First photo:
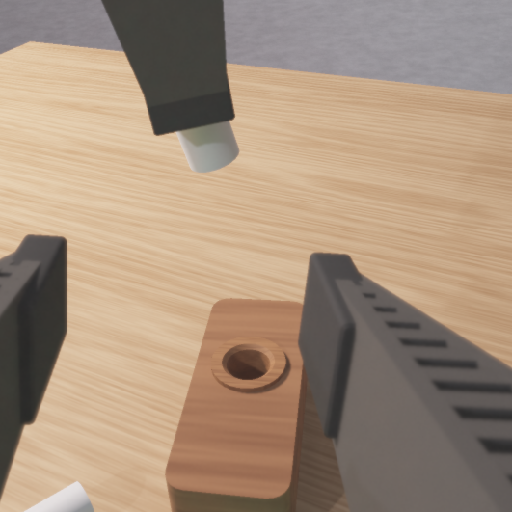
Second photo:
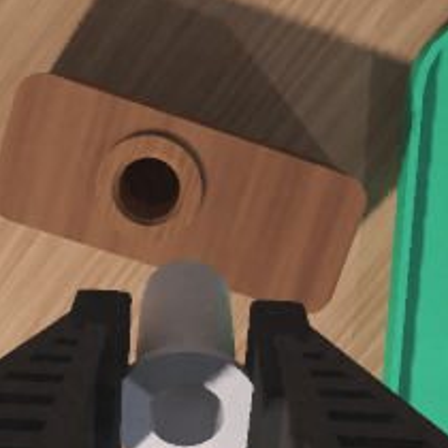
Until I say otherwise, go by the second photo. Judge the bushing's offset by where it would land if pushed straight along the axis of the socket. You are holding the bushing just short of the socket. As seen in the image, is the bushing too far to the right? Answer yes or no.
Yes

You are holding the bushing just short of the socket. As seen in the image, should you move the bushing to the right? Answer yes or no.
No

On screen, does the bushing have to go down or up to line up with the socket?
Up

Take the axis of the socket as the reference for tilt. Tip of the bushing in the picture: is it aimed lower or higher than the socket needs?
higher

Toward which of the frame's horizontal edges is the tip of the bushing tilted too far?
Toward the top edge

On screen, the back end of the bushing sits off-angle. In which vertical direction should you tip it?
Up
